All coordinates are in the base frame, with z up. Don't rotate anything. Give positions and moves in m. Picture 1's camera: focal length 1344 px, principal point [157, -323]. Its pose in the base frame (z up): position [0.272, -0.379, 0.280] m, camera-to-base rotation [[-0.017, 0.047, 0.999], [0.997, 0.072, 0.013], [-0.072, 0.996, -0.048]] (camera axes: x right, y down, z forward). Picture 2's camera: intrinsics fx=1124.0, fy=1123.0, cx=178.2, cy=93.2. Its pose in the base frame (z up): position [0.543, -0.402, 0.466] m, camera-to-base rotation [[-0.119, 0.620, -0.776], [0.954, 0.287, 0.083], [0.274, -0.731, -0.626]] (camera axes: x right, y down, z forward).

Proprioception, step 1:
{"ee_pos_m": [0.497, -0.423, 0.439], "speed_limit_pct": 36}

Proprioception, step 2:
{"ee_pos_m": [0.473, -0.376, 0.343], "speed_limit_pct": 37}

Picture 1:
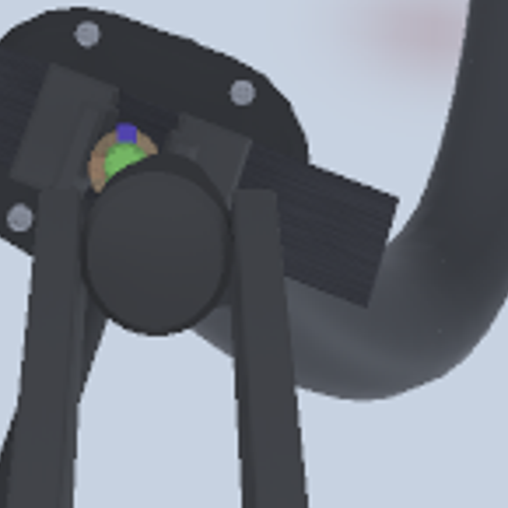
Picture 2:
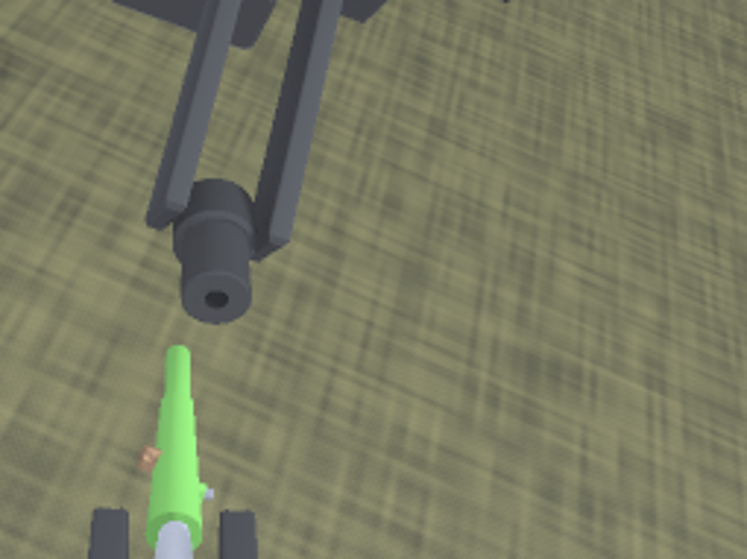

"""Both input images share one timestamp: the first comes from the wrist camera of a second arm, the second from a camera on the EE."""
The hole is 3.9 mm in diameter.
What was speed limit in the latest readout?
37%
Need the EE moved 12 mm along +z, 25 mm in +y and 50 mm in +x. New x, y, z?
[0.523, -0.351, 0.355]
